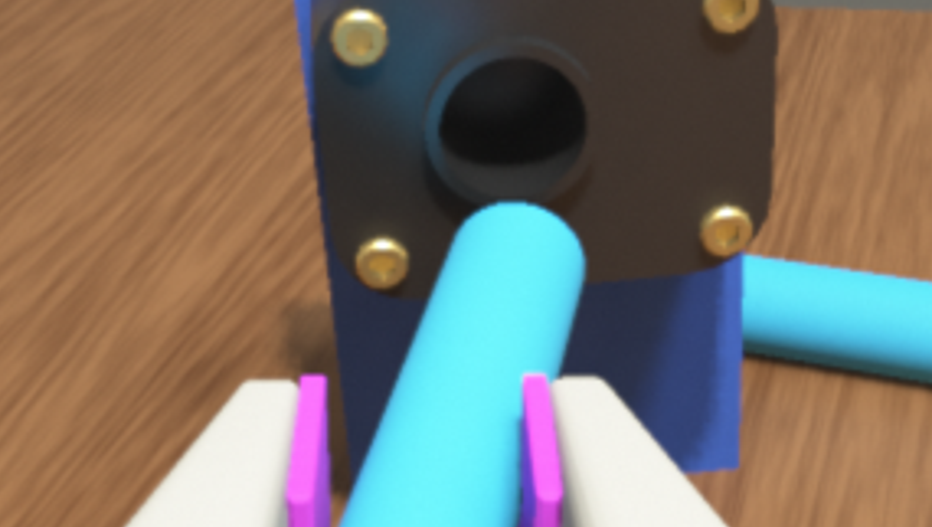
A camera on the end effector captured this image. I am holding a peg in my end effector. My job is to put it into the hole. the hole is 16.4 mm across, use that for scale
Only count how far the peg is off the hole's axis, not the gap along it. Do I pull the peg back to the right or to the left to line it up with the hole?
right
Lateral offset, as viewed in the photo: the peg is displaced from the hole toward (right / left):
Left
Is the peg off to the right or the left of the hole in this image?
The left
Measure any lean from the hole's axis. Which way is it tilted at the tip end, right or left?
right
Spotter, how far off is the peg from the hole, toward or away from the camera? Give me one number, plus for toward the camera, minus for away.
-10.6 mm
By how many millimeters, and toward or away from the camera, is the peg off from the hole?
10.6 mm away from the camera.
